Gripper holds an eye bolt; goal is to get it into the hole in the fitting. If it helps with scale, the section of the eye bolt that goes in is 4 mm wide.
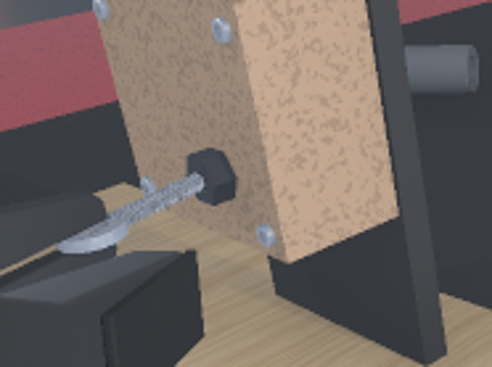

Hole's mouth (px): (198, 181)
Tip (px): (198, 181)
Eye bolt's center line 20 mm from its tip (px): (119, 219)
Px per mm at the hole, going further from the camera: 2.0
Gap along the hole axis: 2.8 mm
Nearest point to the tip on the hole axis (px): (187, 185)
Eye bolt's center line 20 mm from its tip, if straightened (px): (105, 213)
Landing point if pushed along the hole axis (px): (210, 177)
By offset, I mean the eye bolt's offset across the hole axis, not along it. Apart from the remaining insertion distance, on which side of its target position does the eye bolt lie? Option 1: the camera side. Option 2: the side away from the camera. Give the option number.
1
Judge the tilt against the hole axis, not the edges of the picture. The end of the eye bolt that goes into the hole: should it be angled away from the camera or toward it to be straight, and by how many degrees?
Toward the camera, 13°
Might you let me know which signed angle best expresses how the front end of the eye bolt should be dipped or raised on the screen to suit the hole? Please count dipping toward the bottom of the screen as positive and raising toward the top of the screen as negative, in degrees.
+5°
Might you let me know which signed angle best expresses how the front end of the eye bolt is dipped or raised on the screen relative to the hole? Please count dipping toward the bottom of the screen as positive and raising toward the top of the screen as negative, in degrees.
-5°
